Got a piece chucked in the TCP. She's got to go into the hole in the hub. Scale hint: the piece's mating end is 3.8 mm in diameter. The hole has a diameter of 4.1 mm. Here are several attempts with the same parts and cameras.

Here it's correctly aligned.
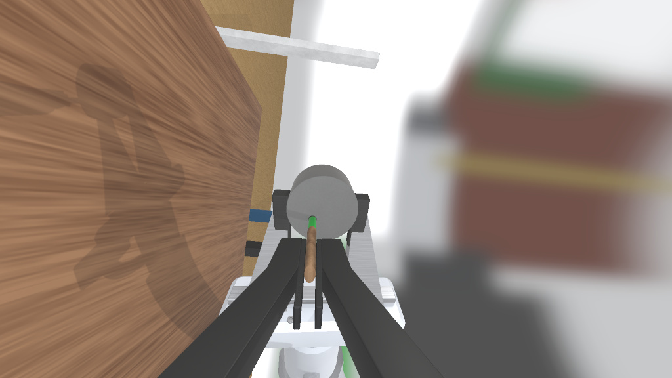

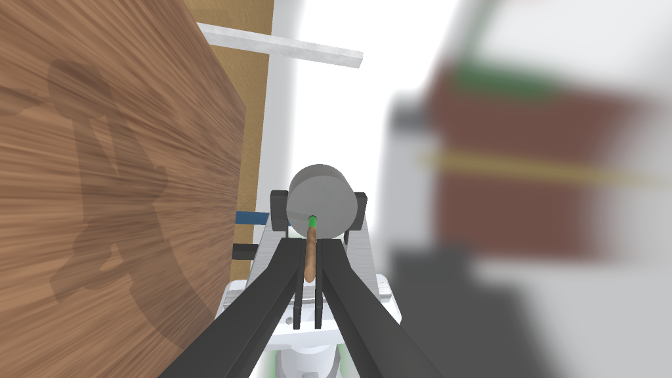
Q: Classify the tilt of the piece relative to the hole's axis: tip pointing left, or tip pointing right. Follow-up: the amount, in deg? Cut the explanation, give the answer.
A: 4 deg right
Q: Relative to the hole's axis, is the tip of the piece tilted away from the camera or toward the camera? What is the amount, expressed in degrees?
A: 0 deg
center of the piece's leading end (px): x=312, y=219

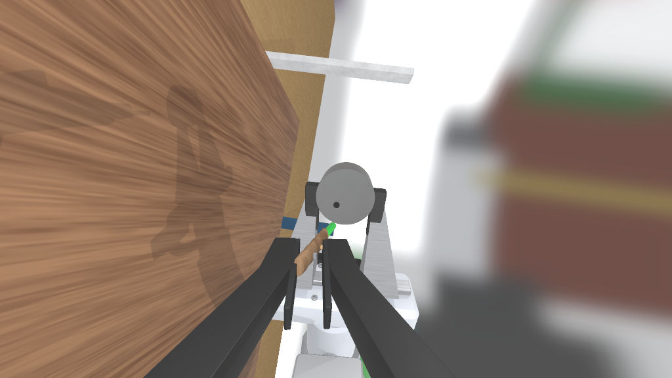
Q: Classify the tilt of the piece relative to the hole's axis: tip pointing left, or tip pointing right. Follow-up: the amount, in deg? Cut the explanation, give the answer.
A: 13 deg right
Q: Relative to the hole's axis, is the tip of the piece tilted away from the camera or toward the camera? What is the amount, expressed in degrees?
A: 3 deg away
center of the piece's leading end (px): x=332, y=225

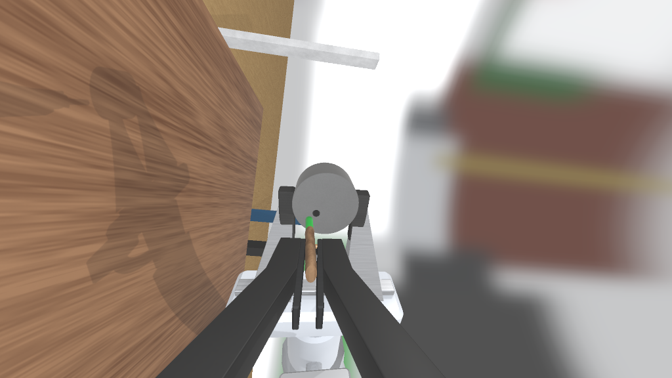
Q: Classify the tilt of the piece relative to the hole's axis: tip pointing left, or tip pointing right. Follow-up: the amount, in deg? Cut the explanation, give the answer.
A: 3 deg left
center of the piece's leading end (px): x=309, y=219

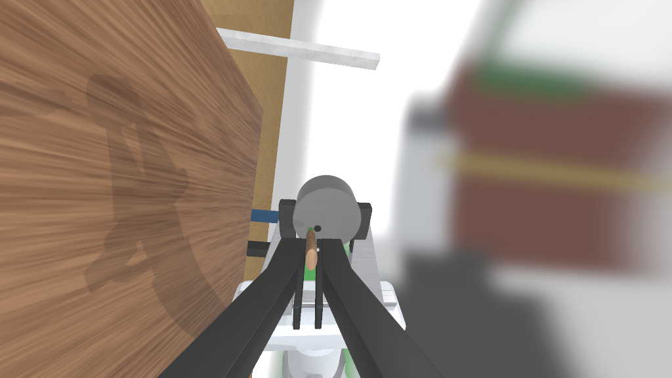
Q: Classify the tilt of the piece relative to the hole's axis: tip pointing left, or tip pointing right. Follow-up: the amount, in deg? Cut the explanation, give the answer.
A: 2 deg left
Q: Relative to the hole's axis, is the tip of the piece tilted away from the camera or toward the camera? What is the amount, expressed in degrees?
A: 17 deg away
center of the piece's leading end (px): x=310, y=230

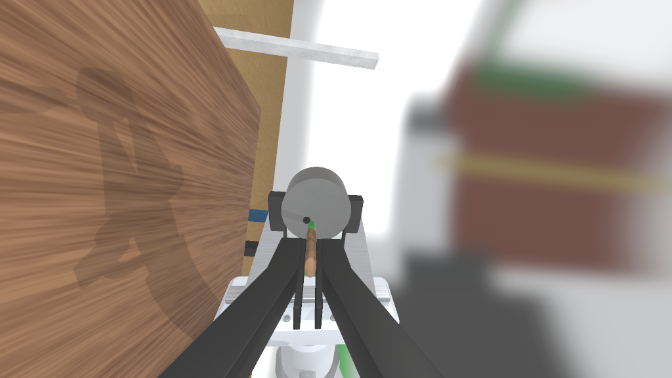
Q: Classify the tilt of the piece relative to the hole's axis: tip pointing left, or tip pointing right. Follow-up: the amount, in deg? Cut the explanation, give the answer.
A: 0 deg
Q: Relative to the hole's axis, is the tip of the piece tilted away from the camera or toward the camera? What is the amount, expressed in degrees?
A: 8 deg away
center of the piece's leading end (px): x=311, y=224
